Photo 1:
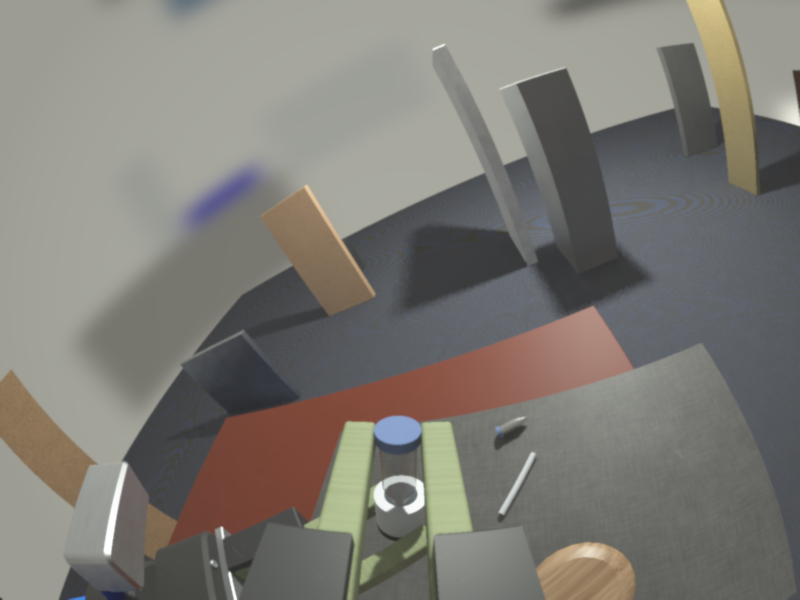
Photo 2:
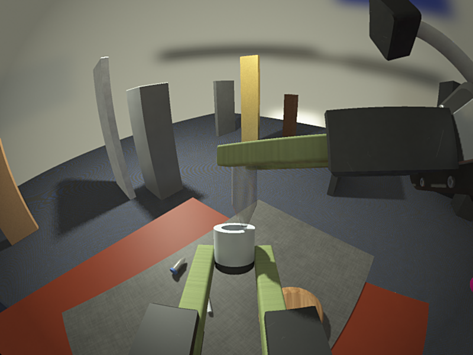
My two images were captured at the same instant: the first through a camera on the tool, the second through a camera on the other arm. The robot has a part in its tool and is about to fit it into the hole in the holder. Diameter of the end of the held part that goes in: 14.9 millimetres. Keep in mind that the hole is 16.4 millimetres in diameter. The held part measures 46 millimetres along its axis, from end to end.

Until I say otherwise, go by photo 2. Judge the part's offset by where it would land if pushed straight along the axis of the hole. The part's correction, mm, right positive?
-6.2 mm
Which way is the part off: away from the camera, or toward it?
toward
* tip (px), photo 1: (399, 503)
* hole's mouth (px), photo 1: (400, 494)
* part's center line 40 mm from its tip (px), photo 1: (398, 441)
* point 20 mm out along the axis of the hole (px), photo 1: (400, 466)
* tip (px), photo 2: (244, 226)
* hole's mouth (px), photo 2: (234, 227)
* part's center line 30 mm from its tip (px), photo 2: (244, 176)
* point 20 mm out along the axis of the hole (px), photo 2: (234, 195)
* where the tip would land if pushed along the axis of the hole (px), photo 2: (244, 229)
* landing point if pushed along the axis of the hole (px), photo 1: (400, 505)
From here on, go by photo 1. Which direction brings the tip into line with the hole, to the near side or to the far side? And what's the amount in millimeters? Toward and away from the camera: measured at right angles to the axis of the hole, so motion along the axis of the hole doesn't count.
far side, 7.4 mm
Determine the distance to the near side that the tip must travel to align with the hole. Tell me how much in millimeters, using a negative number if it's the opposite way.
-7.4
